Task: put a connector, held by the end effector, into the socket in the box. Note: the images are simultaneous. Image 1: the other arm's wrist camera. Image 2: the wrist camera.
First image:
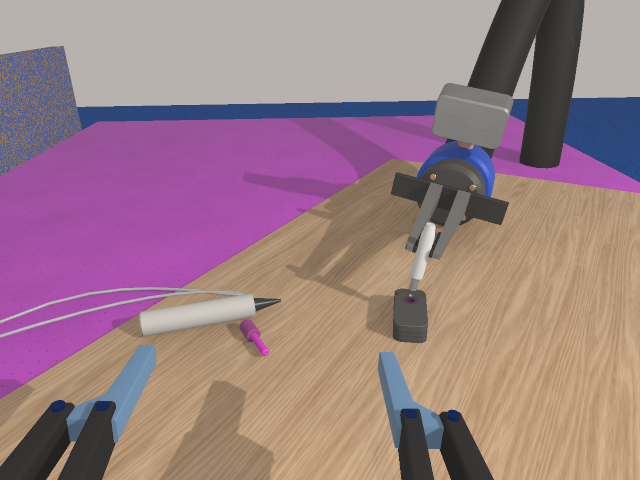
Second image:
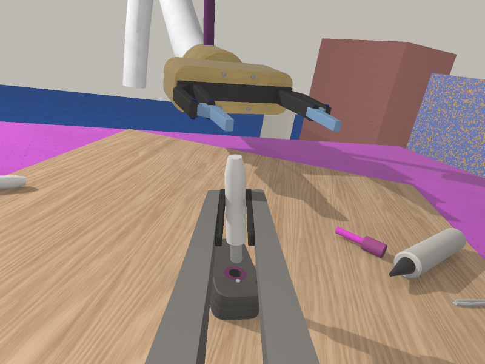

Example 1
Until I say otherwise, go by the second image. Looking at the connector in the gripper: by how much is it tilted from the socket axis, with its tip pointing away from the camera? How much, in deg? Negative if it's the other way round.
+4

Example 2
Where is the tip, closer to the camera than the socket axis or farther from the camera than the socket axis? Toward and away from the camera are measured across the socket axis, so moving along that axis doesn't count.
Closer

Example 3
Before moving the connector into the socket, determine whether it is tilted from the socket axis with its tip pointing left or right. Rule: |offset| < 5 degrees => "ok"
Right

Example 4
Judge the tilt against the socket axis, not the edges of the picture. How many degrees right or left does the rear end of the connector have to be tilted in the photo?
9° right.

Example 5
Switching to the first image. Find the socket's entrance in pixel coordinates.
(410, 300)

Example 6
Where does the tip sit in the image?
(412, 289)

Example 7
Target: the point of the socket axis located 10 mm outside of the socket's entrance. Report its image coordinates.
(411, 287)

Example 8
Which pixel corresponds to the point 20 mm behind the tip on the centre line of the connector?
(419, 264)

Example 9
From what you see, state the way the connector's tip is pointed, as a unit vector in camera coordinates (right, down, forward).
[-0.16, 0.88, 0.44]

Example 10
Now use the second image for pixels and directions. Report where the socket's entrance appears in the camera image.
(235, 273)

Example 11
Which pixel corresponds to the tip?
(236, 260)

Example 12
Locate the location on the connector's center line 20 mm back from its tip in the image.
(236, 222)

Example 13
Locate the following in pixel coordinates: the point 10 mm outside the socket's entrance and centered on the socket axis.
(238, 254)

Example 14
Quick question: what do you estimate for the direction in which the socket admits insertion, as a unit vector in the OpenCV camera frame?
[-0.16, 0.92, 0.34]

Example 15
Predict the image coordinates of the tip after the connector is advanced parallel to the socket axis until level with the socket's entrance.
(234, 274)

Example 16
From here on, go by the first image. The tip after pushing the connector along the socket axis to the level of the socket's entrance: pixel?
(411, 299)
